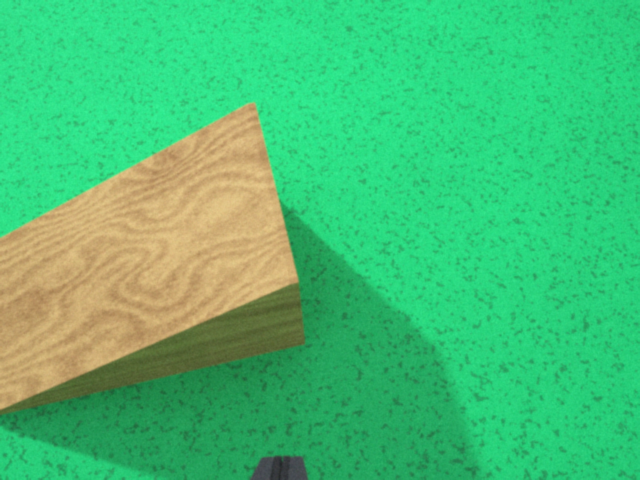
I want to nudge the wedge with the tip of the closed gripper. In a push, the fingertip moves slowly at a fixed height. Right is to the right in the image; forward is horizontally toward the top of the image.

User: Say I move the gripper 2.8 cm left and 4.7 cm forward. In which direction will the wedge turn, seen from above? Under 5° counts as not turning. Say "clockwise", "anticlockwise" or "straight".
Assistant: straight

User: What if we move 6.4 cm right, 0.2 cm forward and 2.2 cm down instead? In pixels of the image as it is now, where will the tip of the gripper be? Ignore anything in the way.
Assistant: (537, 470)

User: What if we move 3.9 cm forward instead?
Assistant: (287, 305)

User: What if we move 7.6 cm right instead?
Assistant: (622, 463)

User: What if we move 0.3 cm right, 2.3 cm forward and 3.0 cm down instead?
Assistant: (303, 396)
